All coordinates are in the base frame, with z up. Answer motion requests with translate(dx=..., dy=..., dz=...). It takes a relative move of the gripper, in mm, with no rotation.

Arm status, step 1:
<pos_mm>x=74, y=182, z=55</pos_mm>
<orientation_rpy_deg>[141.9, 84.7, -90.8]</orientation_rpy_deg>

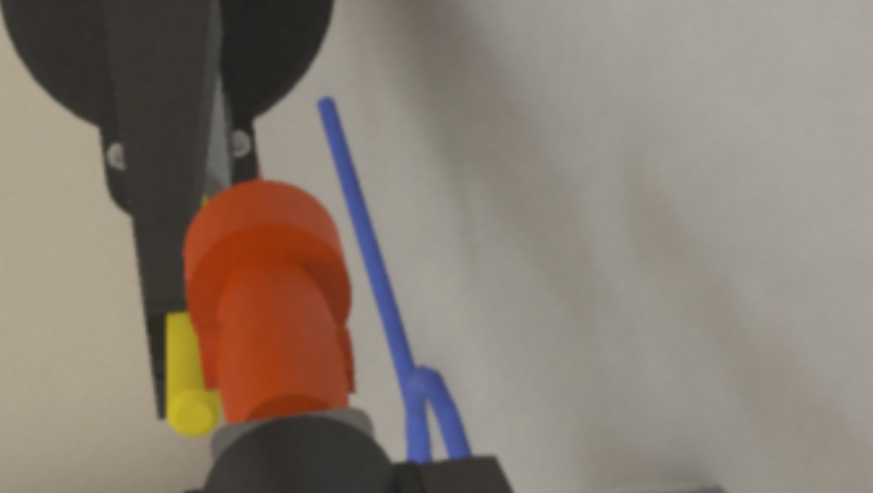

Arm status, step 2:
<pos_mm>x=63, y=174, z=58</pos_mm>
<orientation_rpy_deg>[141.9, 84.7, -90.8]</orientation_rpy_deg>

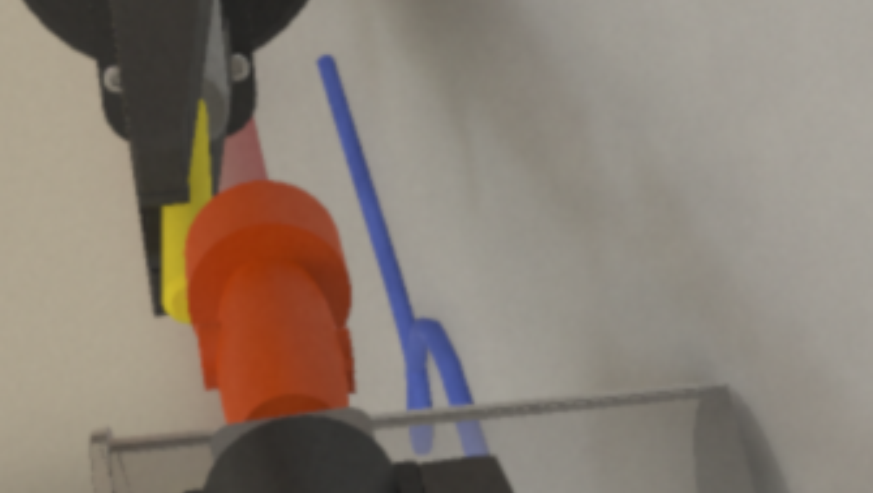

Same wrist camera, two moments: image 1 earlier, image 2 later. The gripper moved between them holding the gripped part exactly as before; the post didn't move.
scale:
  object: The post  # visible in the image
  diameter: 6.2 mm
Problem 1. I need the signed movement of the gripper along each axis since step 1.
x=-11, y=-8, z=3

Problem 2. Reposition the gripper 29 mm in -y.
translate(dx=0, dy=-29, dz=0)
